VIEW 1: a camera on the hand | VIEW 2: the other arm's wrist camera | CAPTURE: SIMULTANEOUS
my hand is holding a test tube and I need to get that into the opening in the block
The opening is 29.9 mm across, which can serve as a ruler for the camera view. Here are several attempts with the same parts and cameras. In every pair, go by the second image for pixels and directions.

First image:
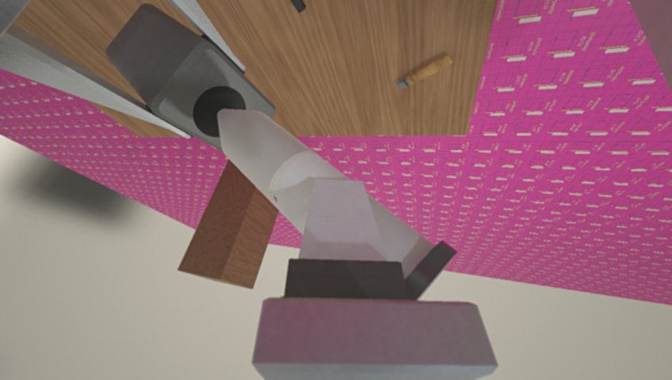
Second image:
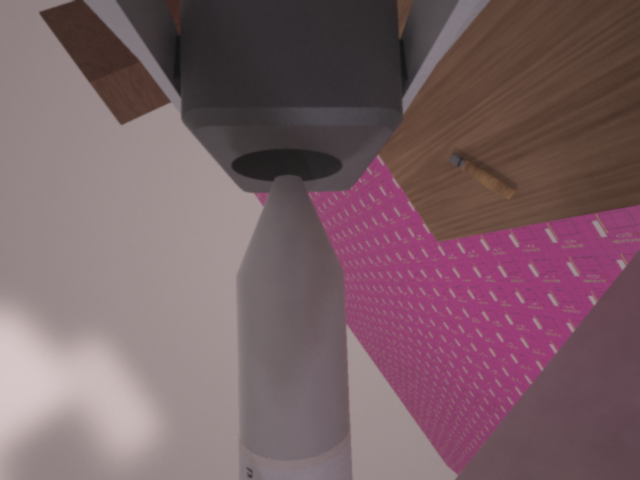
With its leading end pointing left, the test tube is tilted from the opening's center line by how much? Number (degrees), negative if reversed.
0
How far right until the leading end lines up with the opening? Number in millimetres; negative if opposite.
0.0
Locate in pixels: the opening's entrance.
(288, 168)
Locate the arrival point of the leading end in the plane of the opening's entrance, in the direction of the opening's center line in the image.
(288, 168)
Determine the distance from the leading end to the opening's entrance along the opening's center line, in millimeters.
2.8 mm

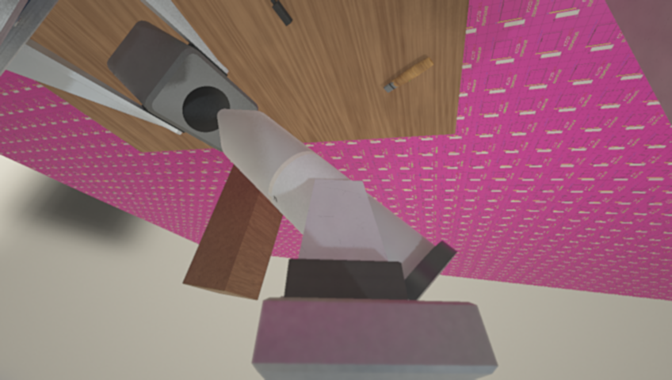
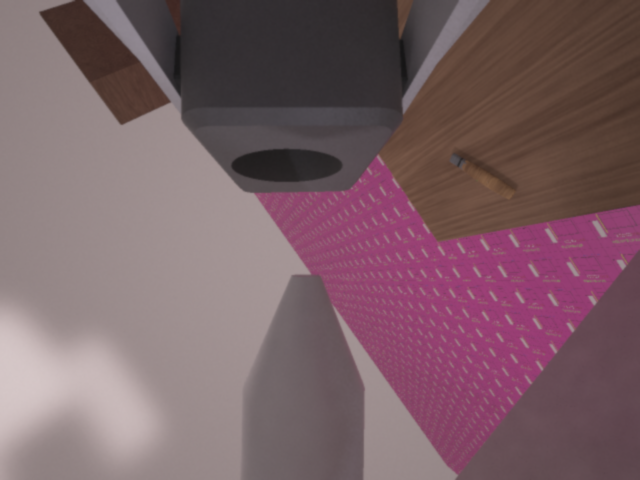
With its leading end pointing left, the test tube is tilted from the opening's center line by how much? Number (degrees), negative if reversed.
-3
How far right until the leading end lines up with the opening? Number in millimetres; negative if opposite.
-3.8
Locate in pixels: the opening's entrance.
(288, 168)
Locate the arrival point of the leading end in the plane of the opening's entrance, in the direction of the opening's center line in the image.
(302, 157)
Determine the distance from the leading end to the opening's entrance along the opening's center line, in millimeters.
28.8 mm

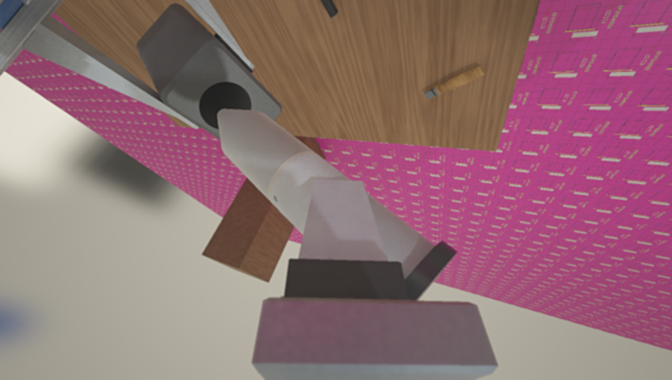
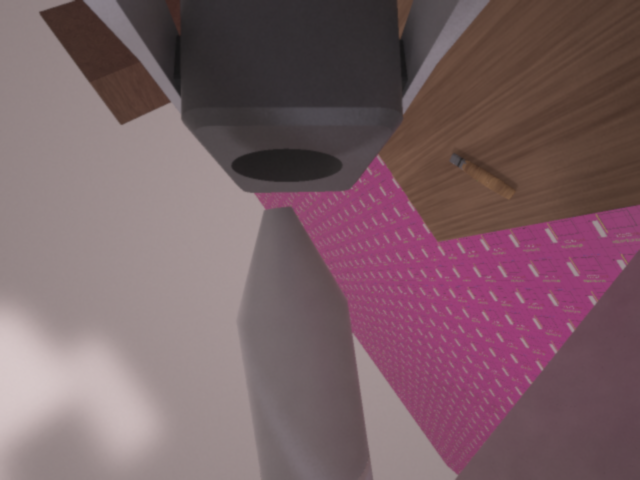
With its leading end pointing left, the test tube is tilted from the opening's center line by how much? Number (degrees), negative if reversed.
+7
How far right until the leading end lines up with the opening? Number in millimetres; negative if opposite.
+3.0
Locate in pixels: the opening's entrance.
(288, 168)
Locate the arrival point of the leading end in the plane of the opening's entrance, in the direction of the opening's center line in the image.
(276, 162)
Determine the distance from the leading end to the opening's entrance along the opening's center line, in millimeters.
11.9 mm

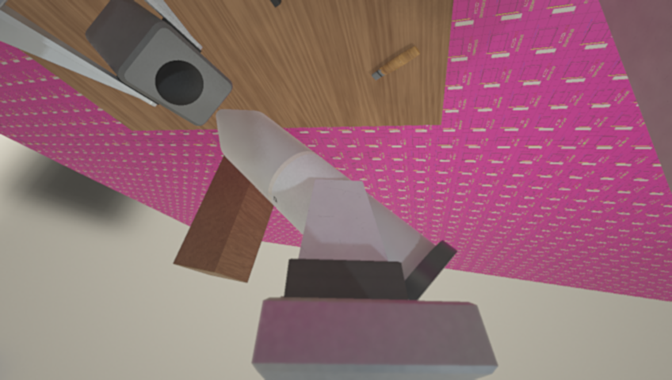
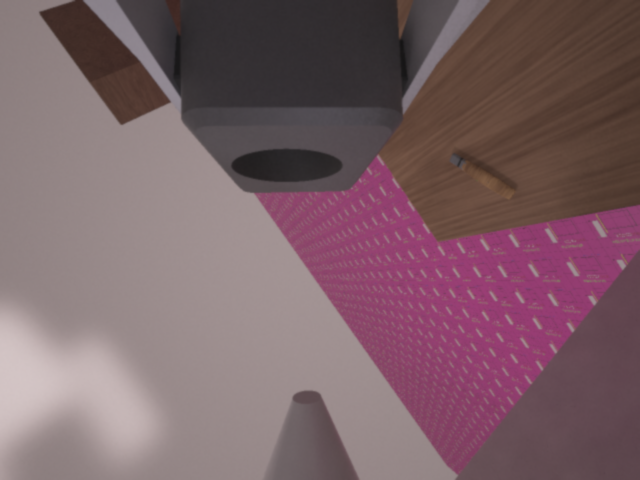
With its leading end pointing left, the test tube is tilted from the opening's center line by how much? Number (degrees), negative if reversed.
0
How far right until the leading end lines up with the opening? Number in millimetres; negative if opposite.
-3.1
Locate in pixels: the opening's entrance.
(288, 168)
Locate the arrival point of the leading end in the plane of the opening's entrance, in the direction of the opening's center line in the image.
(299, 163)
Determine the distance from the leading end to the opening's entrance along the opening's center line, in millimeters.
58.9 mm
